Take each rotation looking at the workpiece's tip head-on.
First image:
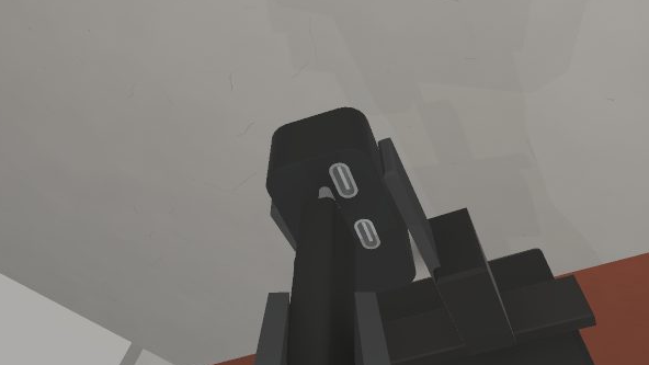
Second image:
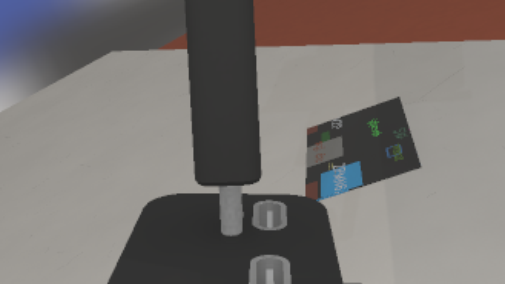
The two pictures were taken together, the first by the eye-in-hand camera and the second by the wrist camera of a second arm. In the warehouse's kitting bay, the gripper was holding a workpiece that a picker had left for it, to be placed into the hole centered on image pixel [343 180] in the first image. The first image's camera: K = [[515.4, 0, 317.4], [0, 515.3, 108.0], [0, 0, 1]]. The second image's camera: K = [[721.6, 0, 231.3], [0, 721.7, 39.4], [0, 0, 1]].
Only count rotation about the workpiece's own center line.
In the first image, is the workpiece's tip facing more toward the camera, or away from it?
Away
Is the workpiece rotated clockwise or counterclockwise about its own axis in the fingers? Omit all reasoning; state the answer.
Clockwise
